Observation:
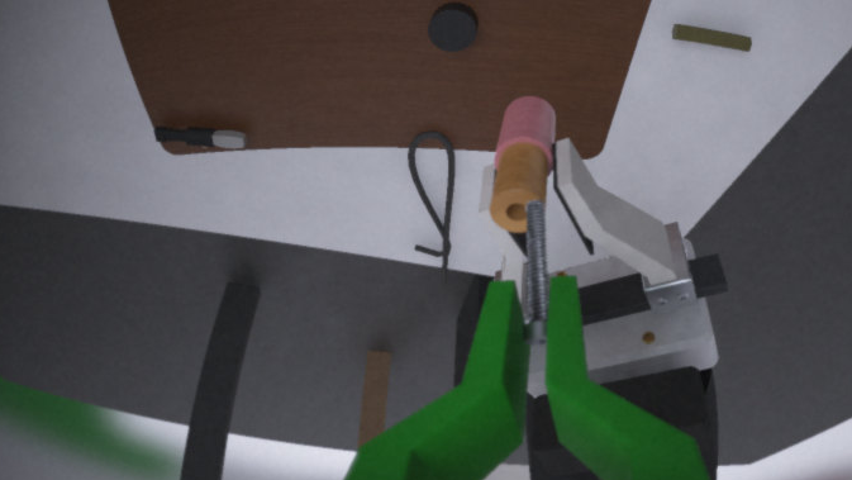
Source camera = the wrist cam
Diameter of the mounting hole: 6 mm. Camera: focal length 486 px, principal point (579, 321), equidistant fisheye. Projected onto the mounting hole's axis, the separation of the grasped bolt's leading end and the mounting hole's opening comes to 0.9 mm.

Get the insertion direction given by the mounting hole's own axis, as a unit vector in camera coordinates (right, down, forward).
[-0.02, -0.78, 0.62]

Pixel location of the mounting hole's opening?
(517, 212)

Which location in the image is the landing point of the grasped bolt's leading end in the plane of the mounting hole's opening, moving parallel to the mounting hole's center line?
(535, 202)

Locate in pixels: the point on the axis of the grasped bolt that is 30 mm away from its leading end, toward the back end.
(539, 315)

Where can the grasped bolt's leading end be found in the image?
(535, 204)

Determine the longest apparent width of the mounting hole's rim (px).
23 px

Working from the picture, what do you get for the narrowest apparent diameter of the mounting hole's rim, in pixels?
18 px

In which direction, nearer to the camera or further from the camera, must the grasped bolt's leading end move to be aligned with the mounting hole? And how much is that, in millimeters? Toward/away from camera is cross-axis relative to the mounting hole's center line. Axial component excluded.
Further, 3.9 mm

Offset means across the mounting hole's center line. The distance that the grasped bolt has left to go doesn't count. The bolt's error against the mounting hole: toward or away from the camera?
Toward

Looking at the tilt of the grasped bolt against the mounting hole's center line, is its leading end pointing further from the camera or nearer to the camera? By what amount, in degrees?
Nearer, 20°

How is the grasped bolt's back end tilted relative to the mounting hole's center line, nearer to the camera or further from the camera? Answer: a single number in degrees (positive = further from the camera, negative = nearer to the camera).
20

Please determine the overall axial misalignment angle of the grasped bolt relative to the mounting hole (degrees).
21°
